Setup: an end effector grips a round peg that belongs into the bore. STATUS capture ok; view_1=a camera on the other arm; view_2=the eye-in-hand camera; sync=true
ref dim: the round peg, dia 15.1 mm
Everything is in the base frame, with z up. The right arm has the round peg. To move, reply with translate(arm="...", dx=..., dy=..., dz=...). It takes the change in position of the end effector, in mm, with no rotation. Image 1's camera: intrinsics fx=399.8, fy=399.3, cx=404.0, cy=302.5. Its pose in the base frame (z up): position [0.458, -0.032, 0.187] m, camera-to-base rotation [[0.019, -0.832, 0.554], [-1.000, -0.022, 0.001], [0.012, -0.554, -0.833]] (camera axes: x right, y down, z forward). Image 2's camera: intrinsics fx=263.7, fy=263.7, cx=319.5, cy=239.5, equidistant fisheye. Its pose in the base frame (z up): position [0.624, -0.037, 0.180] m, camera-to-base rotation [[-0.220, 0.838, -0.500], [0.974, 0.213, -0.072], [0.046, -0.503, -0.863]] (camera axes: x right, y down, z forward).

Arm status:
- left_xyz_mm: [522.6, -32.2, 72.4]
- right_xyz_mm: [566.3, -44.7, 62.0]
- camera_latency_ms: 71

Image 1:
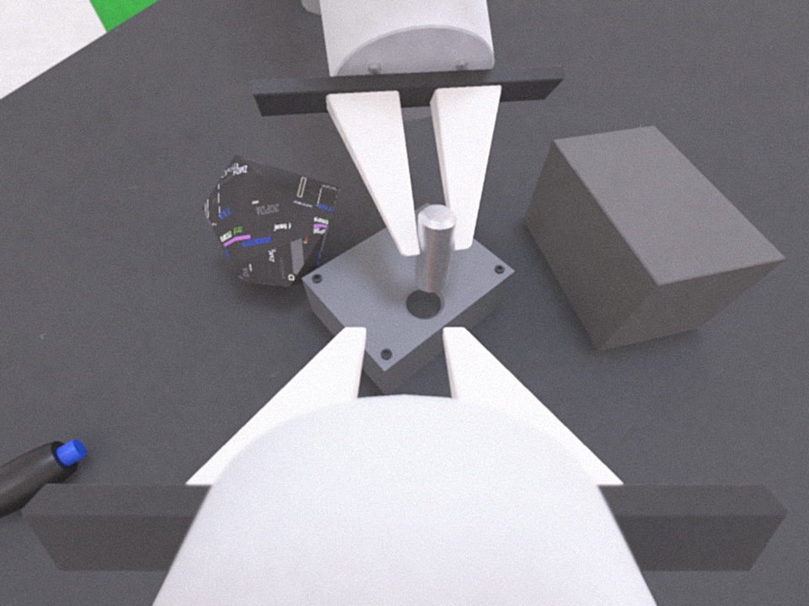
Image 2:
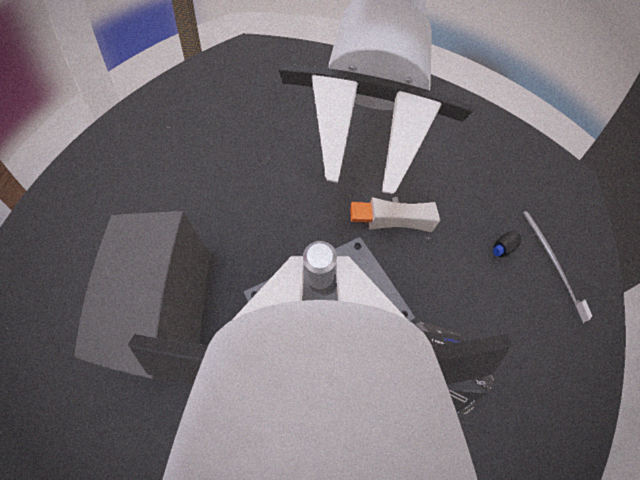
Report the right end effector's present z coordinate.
62.0 mm
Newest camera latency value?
71 ms
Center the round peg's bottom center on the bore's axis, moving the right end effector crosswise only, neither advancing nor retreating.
translate(arm="right", dx=-3.0, dy=2.4, dz=0.0)
